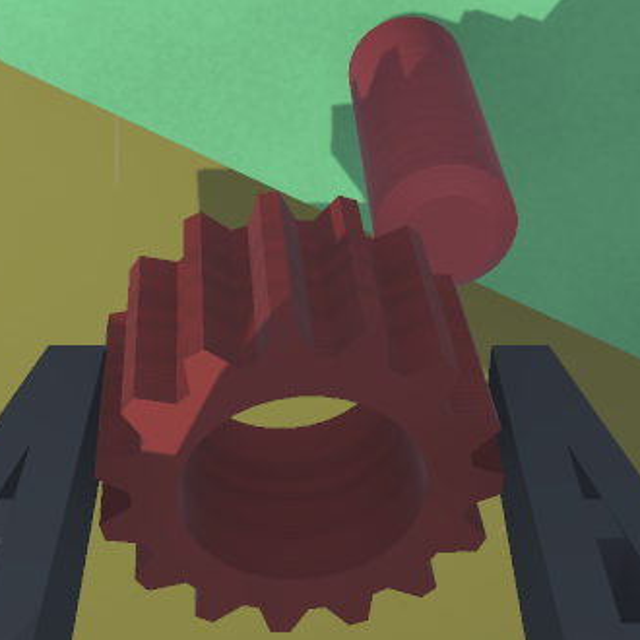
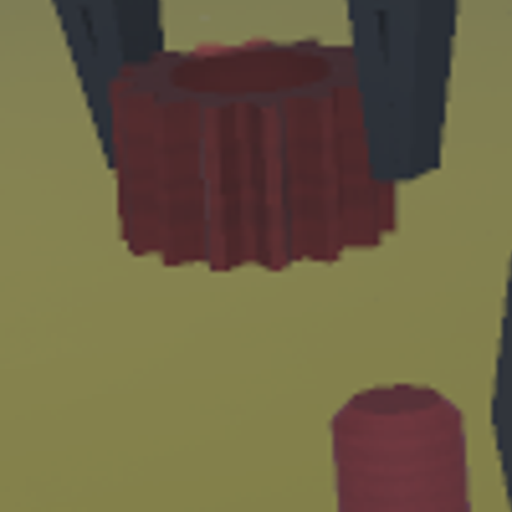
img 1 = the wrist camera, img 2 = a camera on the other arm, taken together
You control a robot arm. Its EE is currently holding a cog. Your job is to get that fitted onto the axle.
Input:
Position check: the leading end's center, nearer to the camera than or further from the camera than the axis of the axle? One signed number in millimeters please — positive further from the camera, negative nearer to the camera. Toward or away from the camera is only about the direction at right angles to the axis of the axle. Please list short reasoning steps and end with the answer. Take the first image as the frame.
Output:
The first image: leading end at (286, 346), axle at (448, 239)
The second image: leading end at (258, 229), axle at (395, 399)
Let g be the gap along the axis, d the offset away from the first image's camera, and s the offset to the right in the first image
s ≈ -14.5 mm
In the first image it looks 4.9 mm out along the axis: 0.54 g + 0.83 d + 0.1 s = 4.9
In the second image it looks 17.8 mm out along the axis: 0.95 g - 0.29 d - 0.13 s = 17.8
Solving: g = 15.9 mm, d = -2.7 mm
Answer: -2.7
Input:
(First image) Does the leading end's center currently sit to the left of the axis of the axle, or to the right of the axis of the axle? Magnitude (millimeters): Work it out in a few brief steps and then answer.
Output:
Leading end at (286, 346), axle at (448, 239)
Gap along the axis ≈ 15.9 mm
Pushed straight on, it lands at (281, 237)
Its miss has a component of 164.9 px to the left
Scale that way ≈ 11.35 px/mm
Offset = 164.9 / 11.35 = 14.5 mm
Answer: Left, 14.5 mm
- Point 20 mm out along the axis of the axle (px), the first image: (484, 379)
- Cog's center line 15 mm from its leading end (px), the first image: (301, 479)
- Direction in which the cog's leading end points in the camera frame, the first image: [-0.08, -0.57, 0.82]
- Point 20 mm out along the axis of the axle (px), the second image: (379, 203)
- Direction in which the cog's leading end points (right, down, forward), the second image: [0.08, 0.96, 0.25]
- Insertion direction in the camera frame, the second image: [0.11, 0.97, 0.22]
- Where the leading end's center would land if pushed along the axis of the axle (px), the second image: (271, 381)
